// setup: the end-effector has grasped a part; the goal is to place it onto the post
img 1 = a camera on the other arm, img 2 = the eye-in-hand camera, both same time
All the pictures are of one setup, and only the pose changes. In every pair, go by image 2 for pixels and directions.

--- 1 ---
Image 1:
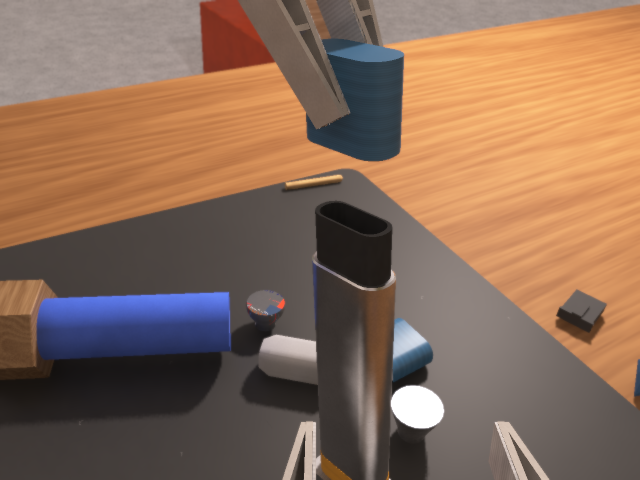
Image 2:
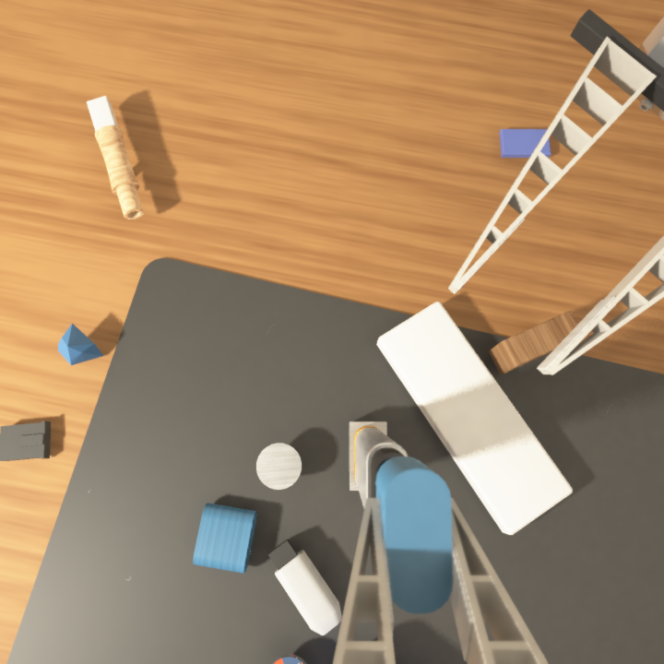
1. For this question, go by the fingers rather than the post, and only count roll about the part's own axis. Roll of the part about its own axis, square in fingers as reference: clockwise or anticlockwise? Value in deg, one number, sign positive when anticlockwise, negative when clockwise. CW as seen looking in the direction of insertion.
0.0
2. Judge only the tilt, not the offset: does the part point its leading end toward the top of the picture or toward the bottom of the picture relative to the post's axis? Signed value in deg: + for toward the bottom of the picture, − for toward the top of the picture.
0.0
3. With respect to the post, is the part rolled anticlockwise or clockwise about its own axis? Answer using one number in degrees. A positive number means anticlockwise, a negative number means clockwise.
0.0

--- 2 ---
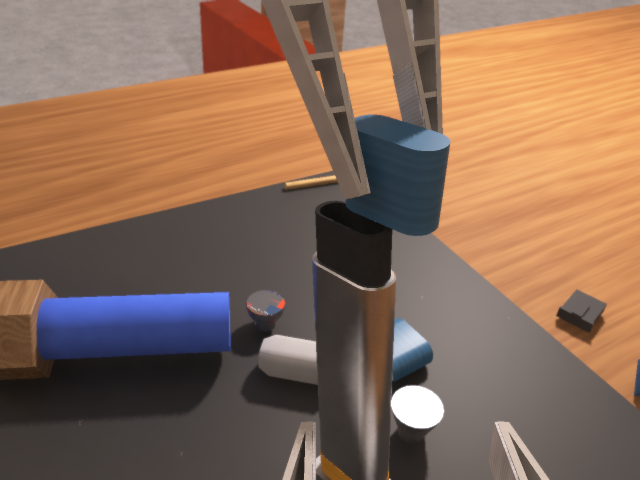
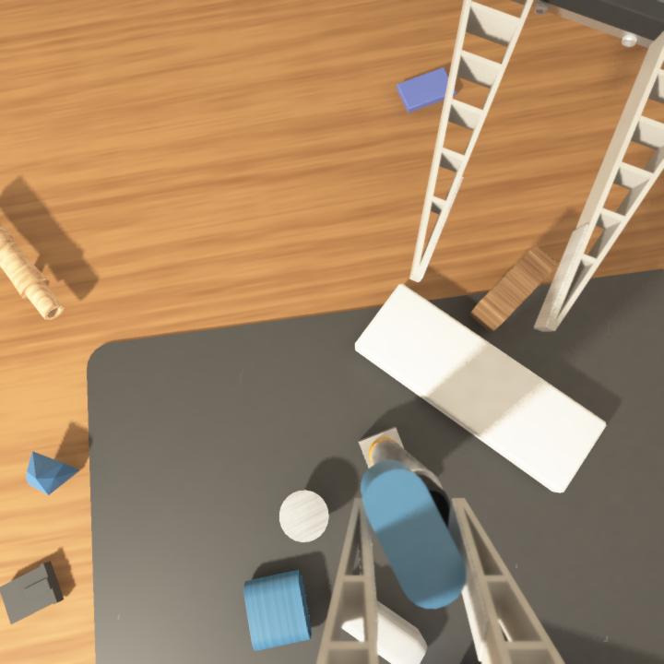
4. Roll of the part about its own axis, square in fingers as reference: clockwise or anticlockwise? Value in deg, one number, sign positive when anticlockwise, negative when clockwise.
26.3
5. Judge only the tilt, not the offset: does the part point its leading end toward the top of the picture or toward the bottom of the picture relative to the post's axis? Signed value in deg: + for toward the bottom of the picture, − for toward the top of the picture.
2.8
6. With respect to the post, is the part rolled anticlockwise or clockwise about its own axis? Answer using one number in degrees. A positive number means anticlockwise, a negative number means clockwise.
5.1

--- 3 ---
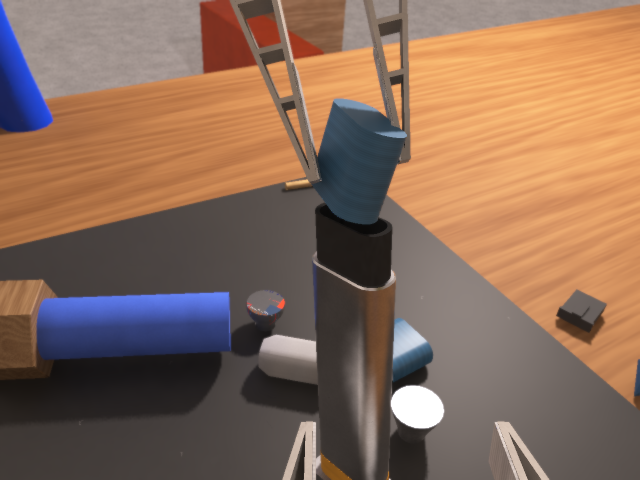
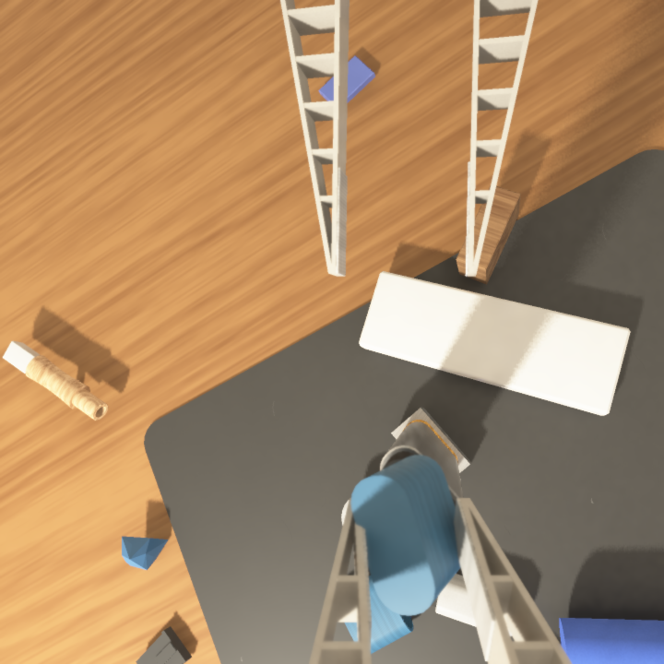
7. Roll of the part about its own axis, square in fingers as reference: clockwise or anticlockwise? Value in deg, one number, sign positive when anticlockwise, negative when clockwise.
19.1
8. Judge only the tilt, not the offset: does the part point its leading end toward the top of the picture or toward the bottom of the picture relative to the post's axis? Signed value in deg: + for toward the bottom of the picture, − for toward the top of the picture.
-3.1
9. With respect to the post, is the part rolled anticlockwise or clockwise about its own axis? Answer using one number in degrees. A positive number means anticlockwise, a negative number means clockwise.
-23.3

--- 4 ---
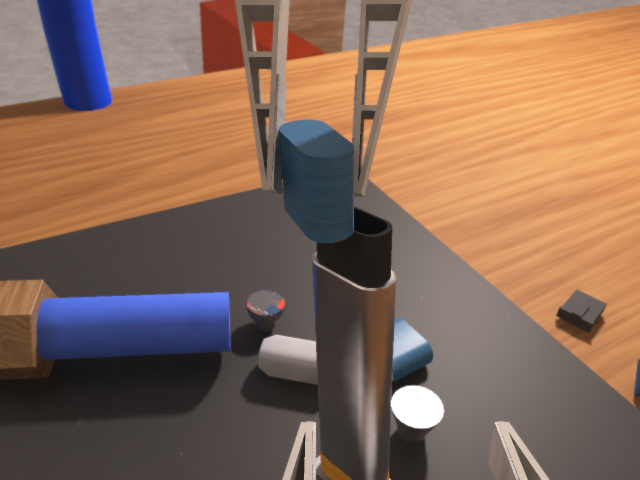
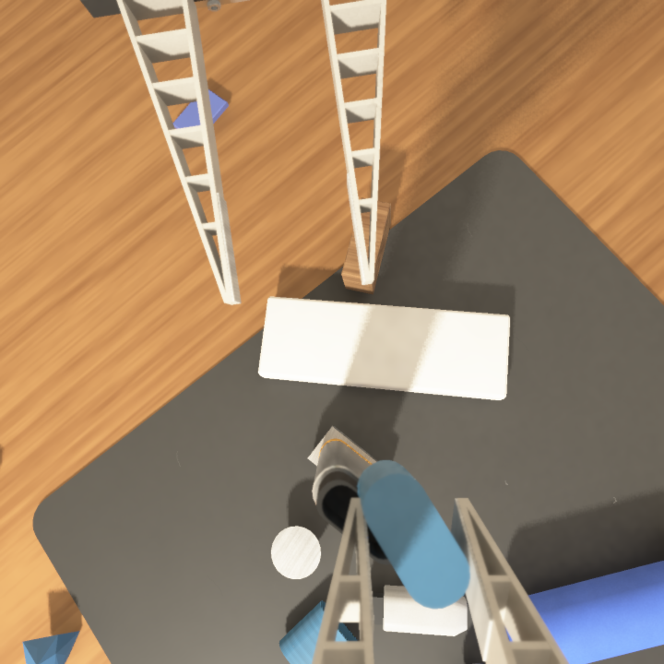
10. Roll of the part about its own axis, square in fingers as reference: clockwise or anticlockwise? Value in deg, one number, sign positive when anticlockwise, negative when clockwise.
31.3
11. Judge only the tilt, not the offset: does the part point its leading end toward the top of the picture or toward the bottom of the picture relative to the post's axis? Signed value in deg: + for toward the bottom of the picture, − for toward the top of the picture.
0.0
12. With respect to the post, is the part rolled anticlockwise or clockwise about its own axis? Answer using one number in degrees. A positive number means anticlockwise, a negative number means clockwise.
-20.5

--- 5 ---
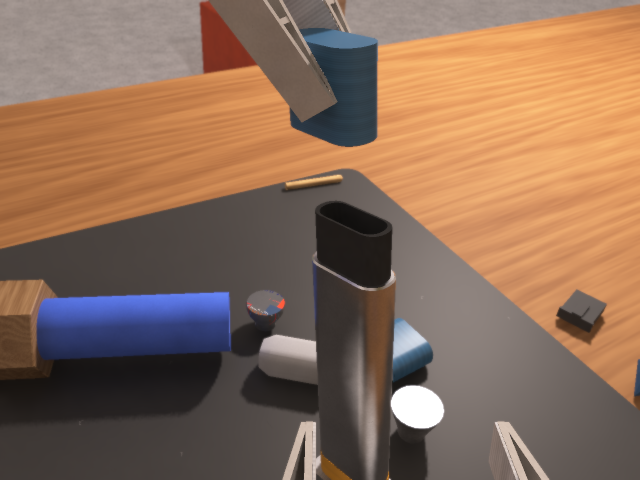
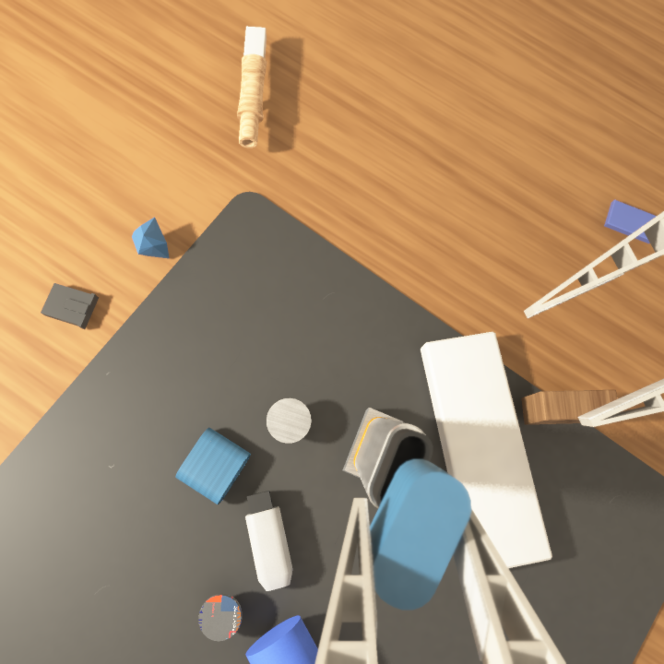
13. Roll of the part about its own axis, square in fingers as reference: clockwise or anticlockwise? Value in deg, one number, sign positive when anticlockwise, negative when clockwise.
-26.9
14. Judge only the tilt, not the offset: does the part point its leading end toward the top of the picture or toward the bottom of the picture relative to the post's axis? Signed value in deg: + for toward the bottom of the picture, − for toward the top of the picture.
-0.8
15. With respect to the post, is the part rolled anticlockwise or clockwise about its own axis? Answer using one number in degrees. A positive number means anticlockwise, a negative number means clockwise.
-4.5
